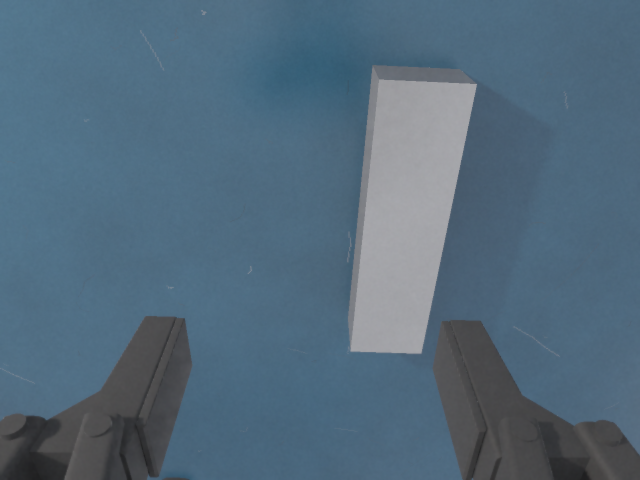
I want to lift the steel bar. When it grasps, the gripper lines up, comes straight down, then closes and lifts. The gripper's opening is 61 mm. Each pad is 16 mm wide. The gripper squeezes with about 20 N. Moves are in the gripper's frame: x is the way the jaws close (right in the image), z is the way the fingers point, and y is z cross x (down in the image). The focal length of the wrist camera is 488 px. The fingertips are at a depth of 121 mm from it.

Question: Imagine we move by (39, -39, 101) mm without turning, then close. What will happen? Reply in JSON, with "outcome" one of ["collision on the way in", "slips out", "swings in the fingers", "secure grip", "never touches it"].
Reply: {"outcome": "swings in the fingers"}
